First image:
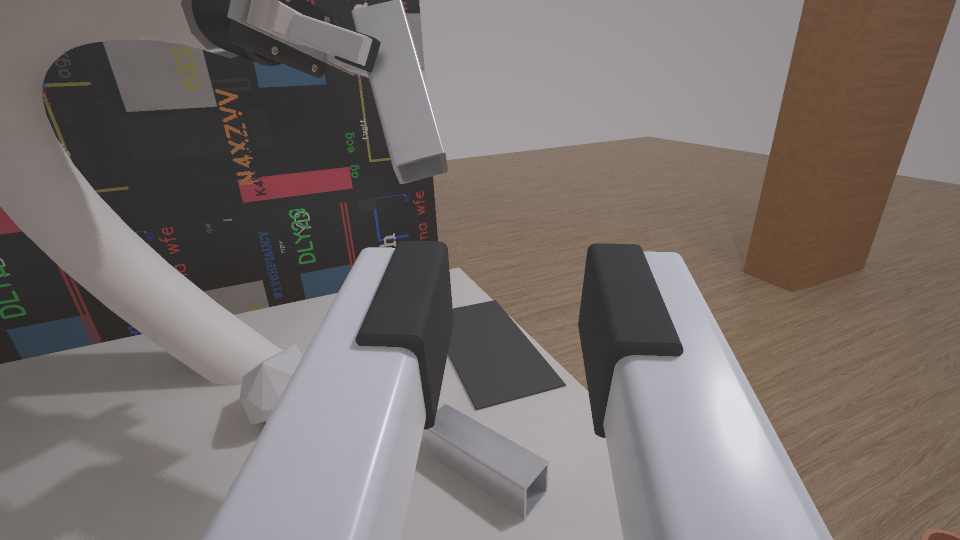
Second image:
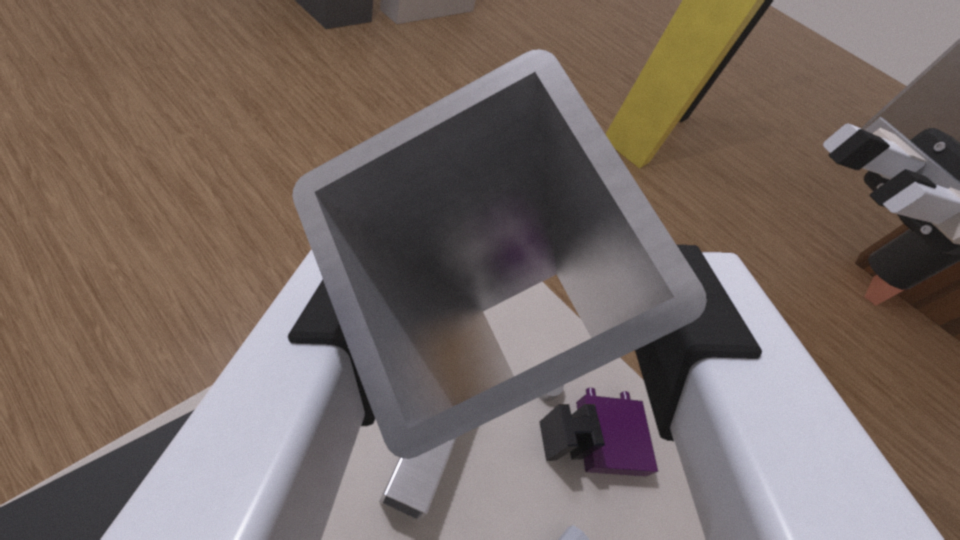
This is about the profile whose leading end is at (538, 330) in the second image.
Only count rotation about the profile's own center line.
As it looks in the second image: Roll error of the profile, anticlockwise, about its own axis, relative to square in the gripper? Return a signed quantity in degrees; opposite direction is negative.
28
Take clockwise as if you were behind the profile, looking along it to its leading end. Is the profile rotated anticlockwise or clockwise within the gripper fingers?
anticlockwise
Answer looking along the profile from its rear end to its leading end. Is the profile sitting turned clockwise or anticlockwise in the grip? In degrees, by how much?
anticlockwise, 28°
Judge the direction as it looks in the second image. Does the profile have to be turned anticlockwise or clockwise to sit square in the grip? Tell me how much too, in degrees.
clockwise, 28°
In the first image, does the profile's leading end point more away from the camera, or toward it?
toward
